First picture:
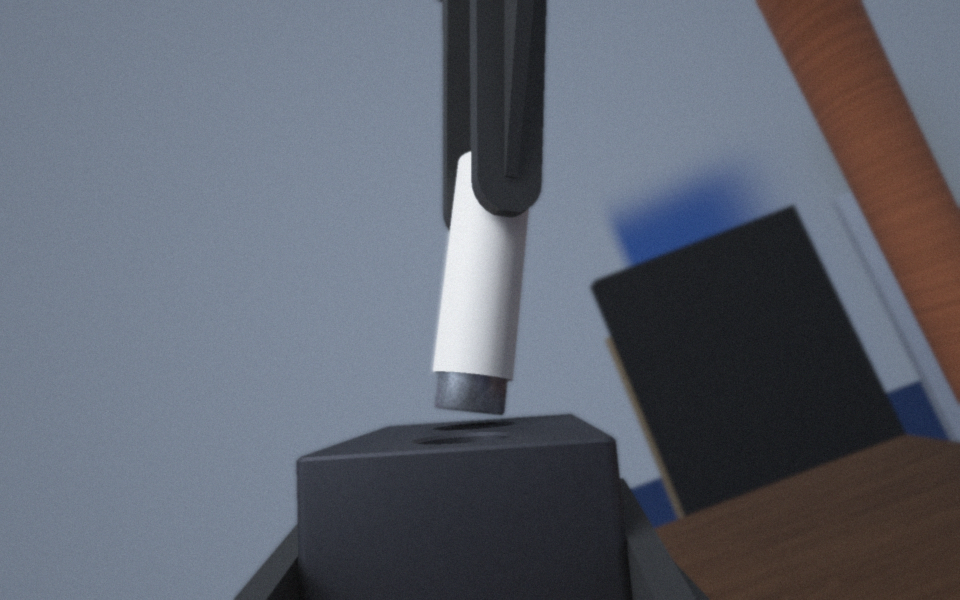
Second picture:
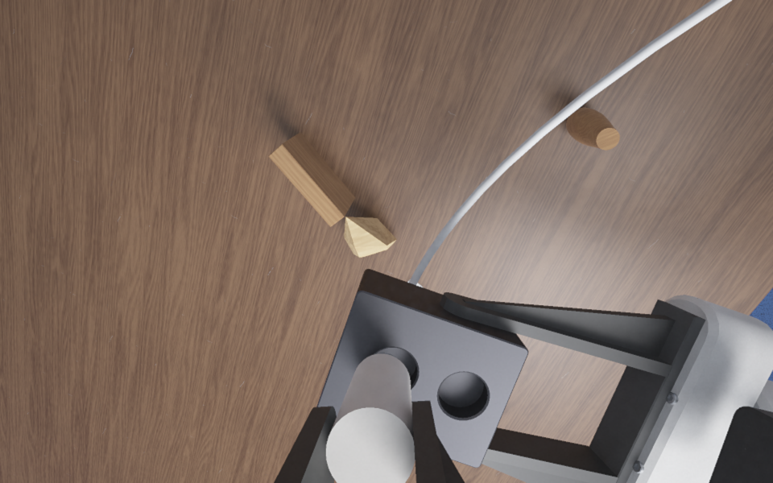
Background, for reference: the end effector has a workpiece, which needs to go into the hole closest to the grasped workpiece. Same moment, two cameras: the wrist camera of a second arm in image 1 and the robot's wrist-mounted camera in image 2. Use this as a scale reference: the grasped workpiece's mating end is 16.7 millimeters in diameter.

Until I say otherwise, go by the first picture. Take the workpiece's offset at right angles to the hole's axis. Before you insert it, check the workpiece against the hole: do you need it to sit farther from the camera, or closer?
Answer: Closer

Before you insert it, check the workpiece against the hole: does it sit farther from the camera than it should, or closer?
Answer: Farther

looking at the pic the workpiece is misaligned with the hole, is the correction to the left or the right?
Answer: to the right

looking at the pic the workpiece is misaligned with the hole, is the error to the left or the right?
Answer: to the left

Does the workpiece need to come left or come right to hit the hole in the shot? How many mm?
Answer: Right, 1 mm

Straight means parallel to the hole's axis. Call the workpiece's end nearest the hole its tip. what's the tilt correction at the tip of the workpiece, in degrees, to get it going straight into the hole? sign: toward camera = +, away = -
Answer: -3.2°

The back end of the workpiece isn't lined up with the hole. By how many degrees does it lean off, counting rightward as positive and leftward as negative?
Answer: +10.2°
